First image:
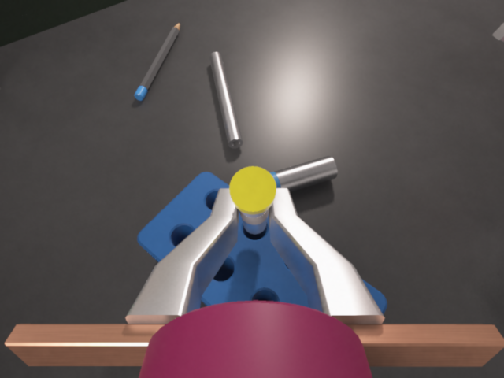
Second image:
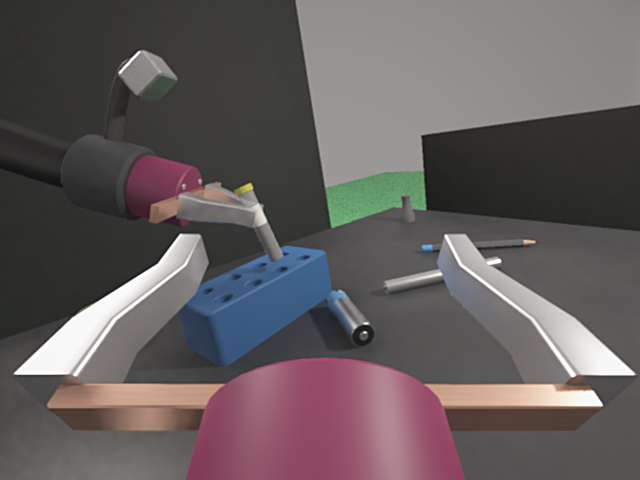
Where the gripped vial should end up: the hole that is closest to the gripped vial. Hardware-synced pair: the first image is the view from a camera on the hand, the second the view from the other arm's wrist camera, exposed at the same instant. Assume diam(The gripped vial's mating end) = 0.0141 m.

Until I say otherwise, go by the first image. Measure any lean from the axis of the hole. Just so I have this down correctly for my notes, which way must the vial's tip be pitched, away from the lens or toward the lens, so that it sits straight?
Toward
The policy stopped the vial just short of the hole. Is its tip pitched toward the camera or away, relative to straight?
Its tip is pitched away from the camera.
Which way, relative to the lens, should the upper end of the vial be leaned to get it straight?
Away from the lens
